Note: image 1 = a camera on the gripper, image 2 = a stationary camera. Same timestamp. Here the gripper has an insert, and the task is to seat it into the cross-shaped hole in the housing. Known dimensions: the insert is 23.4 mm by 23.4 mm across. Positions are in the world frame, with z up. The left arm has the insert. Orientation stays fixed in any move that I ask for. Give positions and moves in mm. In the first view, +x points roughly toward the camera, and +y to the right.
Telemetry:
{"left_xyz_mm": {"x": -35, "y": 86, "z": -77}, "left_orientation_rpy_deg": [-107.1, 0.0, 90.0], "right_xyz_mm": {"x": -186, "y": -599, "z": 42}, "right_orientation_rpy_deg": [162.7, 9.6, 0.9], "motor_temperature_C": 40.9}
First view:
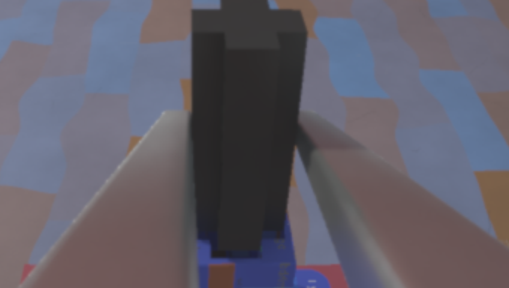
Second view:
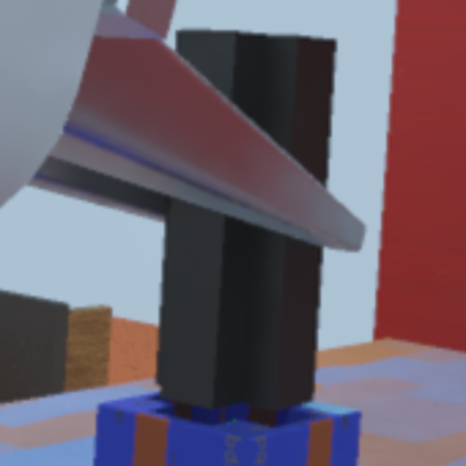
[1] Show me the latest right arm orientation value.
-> [162.7, 9.6, 0.9]

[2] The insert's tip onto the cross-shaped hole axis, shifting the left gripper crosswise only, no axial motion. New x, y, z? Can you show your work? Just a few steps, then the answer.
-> Now at {"x": -35, "y": 86, "z": -77}
Move by {"x": -1, "y": -1, "z": 0}
x: -35 - 1 = -36
y: 86 - 1 = 85
z: -77 + 0 = -77
So: {"x": -36, "y": 85, "z": -77}
